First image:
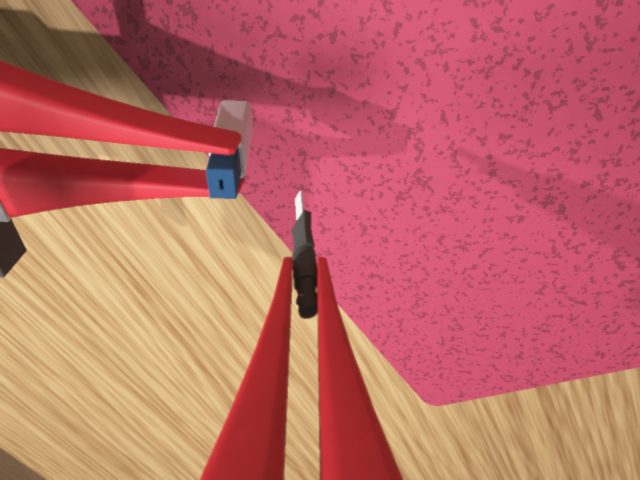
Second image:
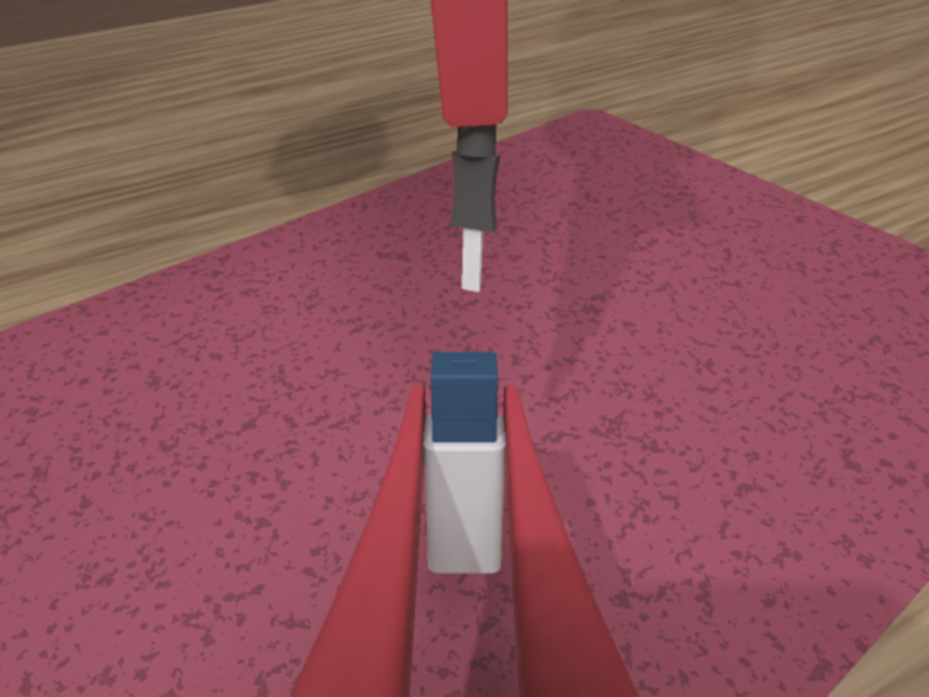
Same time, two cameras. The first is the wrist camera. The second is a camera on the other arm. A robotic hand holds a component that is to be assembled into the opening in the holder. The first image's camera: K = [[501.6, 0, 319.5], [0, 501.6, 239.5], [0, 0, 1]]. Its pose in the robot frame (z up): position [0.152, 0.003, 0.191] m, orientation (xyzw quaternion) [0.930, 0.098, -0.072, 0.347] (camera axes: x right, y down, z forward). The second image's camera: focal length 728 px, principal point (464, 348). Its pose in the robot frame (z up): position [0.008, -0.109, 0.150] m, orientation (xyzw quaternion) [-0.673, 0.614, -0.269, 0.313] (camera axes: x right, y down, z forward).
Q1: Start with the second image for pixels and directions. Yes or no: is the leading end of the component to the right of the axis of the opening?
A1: yes

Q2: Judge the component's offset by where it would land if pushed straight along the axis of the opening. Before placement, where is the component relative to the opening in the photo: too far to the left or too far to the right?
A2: It's too far to the right.

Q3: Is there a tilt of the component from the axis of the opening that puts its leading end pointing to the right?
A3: no

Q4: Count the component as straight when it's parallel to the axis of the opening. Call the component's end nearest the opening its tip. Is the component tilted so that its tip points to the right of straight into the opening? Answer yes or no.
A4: no

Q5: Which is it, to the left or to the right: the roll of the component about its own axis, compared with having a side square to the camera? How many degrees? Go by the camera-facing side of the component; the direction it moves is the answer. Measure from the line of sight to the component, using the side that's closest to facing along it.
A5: Unclear from this view: somewhere between 39° left and 6° left. I'd look again from closer, or from another side.

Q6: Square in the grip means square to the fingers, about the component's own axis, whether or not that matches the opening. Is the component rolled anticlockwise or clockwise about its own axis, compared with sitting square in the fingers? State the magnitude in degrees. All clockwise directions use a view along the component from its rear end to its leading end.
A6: 26° clockwise

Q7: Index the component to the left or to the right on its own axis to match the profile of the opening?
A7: right

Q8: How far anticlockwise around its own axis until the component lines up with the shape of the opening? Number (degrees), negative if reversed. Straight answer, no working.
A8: 26

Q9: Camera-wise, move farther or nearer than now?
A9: Nearer

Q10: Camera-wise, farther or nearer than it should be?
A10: Farther

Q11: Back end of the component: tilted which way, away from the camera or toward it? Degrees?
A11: Away from the camera, 4°
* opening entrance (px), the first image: (221, 185)
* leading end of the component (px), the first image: (299, 195)
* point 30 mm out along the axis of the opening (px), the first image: (207, 246)
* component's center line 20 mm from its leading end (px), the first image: (302, 236)
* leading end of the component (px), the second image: (471, 289)
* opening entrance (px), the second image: (464, 362)
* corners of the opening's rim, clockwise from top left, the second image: (453, 361), (475, 361), (475, 364), (453, 364)
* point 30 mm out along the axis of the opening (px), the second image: (464, 200)
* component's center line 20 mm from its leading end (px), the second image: (474, 194)
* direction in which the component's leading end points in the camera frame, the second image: [-0.03, 0.91, 0.42]
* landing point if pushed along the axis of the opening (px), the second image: (471, 301)
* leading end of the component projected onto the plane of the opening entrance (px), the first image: (299, 189)
